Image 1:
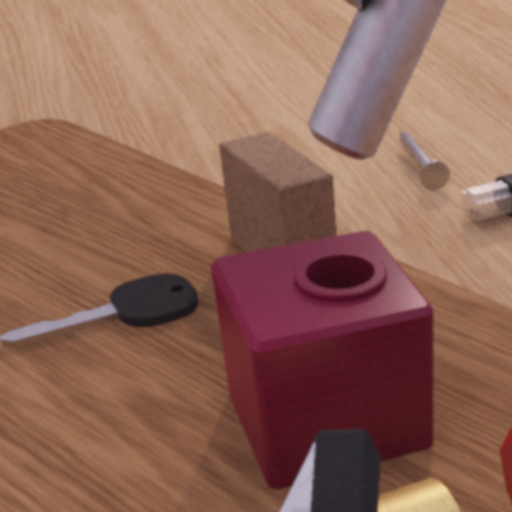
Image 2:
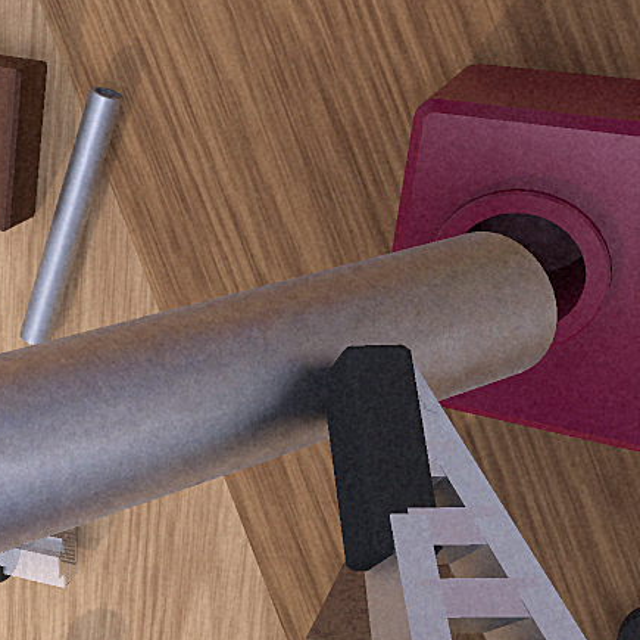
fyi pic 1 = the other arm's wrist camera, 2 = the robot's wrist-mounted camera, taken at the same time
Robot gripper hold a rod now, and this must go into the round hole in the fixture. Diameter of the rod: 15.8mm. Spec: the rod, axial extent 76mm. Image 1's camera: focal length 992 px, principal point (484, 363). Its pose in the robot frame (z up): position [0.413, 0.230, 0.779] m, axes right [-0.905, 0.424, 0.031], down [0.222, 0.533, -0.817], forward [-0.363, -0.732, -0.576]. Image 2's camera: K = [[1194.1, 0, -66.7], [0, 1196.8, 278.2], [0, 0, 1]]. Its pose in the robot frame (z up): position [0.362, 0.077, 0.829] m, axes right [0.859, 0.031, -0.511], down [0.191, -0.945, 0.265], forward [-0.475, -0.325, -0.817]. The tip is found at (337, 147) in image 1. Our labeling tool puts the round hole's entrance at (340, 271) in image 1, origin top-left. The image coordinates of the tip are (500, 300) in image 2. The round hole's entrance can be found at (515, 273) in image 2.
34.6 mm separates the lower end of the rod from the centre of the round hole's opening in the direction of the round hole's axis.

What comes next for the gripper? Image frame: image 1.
Tilt the rod's tail end 27° left and 13° toward the camera, pivoting on its tip. Move the rod 1.0 mm left and 6.6 mm away from the camera. Then guide it straight in.
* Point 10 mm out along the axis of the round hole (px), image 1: (338, 234)
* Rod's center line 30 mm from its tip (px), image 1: (397, 16)
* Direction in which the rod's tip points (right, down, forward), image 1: [-0.45, 0.85, 0.28]
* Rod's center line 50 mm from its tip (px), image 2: (132, 411)
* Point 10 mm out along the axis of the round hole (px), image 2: (506, 294)
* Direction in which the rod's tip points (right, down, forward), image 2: [0.87, -0.19, 0.45]
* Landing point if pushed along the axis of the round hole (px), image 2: (532, 226)
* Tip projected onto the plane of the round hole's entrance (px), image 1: (345, 285)
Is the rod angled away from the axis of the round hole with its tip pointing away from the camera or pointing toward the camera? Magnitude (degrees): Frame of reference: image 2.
Toward, 10°
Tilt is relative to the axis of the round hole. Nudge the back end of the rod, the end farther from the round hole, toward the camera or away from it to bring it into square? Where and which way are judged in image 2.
Toward the camera
